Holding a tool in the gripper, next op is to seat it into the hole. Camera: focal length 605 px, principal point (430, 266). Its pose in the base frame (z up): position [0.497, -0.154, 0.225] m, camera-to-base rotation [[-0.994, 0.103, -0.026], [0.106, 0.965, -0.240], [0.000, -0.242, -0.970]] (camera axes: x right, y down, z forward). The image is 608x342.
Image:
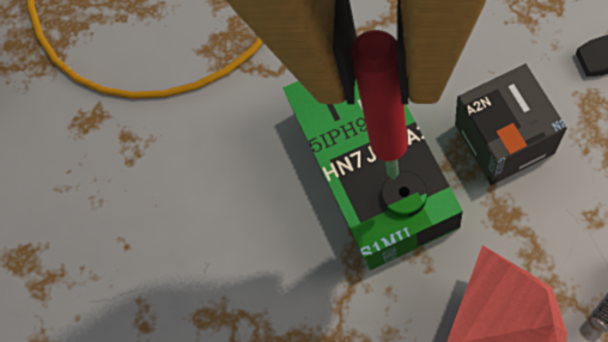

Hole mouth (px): (404, 191)
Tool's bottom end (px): (394, 178)
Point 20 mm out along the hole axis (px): (401, 169)
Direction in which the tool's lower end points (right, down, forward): [0.00, 0.24, 0.97]
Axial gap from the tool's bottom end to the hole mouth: 17.8 mm
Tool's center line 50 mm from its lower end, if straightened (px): (381, 100)
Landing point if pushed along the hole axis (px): (396, 198)

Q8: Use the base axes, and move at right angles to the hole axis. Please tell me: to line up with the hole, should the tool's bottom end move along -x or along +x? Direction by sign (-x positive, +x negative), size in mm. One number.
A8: 2.7

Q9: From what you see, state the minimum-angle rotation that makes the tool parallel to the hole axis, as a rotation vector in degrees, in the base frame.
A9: [0, 0, 0]

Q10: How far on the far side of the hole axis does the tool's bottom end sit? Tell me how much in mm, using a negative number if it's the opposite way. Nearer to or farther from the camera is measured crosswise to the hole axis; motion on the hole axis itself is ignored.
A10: -2.0

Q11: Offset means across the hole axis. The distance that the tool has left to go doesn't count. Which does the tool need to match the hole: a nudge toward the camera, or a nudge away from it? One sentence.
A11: It needs a nudge away from the camera.

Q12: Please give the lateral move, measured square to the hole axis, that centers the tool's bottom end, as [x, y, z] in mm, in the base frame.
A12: [-2.7, -2.1, 0.0]
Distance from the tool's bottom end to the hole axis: 3.4 mm
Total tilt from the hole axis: 0°
